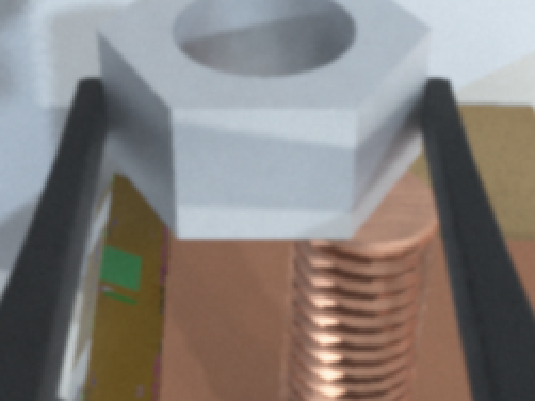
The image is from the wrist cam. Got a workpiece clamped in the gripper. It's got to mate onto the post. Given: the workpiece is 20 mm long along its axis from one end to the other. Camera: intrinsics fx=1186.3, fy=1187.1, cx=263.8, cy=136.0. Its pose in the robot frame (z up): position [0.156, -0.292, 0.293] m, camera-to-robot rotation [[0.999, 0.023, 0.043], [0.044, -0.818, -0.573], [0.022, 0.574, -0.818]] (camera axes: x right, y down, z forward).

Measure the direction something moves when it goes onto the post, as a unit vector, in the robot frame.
[0.00, -1.00, 0.00]
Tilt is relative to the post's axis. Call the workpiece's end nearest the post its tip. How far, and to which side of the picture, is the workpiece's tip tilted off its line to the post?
2° to the right
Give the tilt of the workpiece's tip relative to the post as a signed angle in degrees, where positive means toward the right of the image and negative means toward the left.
+2°
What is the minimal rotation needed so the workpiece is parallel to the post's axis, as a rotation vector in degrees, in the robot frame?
[0, 0, -2]
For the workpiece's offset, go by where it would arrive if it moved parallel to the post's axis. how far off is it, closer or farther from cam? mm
closer, 15 mm
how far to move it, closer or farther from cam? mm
farther, 15 mm
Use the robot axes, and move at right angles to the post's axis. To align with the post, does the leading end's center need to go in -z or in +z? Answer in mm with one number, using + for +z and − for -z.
-13
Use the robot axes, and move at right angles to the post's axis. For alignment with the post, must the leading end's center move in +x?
yes
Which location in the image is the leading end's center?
(264, 153)
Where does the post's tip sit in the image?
(367, 199)
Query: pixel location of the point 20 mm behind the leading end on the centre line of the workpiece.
(264, 30)
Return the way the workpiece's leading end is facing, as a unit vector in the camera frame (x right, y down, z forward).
[0.00, 0.82, 0.57]
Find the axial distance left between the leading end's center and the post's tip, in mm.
18 mm
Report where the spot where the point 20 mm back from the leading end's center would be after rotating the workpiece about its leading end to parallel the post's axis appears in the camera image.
(270, 30)
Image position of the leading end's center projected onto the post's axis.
(378, 105)
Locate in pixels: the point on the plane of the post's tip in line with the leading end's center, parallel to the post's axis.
(259, 250)
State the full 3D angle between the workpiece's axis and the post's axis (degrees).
2°
